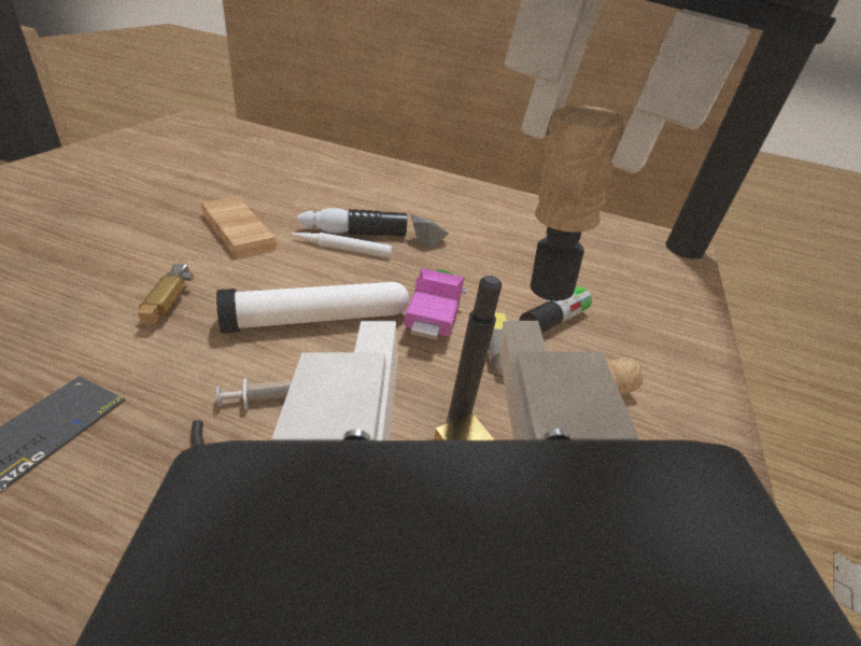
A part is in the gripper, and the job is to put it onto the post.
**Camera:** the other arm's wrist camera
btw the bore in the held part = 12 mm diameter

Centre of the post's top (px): (491, 279)
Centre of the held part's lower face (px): (552, 288)
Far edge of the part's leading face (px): (554, 276)
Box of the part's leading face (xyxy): [530, 275, 574, 301]
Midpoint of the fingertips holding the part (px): (580, 150)
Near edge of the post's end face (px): (490, 283)
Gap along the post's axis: 13.0 mm
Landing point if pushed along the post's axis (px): (544, 311)
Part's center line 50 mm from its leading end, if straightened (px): (588, 178)

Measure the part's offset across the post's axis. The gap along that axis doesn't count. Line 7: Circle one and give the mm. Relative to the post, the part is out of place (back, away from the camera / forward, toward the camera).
Forward, toward the camera, 15.7 mm

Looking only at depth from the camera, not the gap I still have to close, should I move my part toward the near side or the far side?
Toward the far side.

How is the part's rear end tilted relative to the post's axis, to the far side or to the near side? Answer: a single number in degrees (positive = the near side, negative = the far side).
4

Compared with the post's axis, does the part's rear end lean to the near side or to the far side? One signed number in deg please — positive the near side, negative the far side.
4
